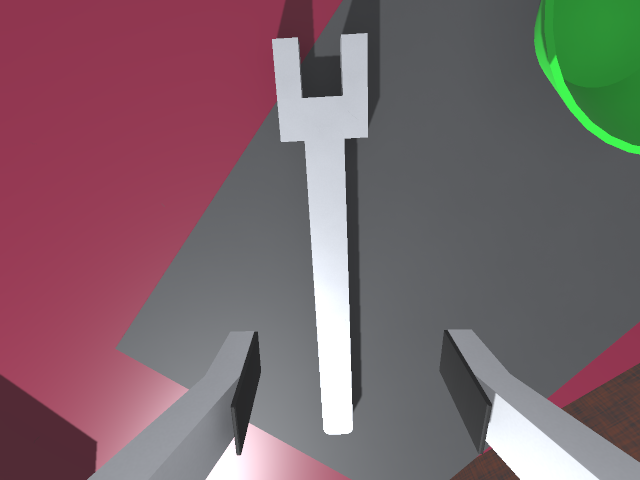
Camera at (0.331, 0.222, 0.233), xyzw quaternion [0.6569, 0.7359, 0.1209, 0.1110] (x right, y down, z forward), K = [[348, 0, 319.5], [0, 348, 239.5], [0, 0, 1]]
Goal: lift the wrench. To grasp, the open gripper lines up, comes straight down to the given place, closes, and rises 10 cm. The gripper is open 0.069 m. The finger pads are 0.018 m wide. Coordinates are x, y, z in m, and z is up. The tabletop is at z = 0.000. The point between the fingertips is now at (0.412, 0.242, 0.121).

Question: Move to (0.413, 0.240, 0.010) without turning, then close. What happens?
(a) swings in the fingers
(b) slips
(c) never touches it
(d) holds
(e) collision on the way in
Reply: d

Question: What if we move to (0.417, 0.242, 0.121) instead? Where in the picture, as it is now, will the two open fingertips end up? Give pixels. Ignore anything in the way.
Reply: (258, 363) and (438, 362)

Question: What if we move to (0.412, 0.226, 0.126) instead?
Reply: (215, 355) and (403, 353)
